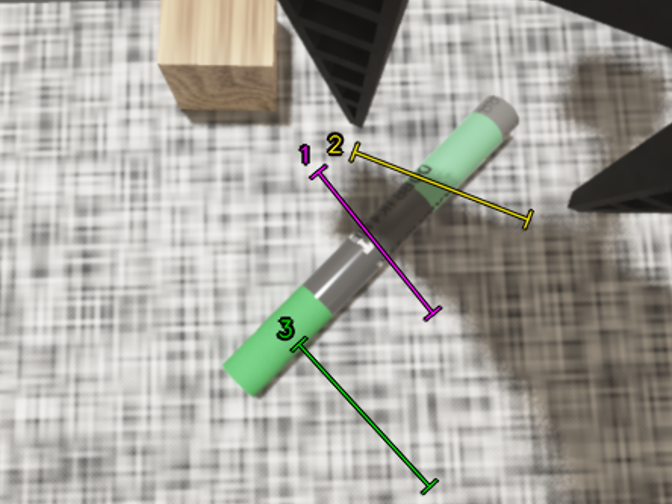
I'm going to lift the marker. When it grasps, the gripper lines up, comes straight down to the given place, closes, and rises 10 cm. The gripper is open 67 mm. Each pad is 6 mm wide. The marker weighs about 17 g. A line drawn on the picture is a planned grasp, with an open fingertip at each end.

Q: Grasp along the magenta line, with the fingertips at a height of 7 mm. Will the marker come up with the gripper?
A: Yes
